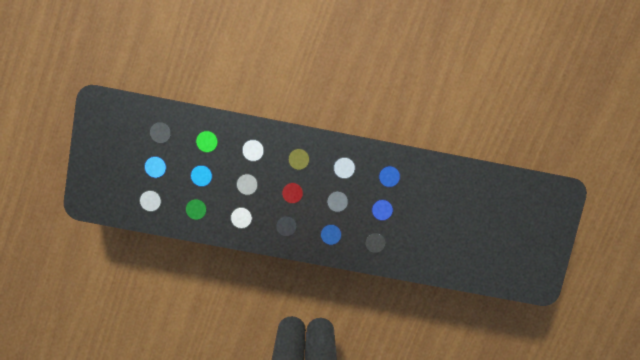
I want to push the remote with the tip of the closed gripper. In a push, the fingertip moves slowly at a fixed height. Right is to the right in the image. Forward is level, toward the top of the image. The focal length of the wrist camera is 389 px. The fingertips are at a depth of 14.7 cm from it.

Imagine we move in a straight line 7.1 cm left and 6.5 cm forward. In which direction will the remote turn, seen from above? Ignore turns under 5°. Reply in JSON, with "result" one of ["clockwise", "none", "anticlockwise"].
{"result": "clockwise"}
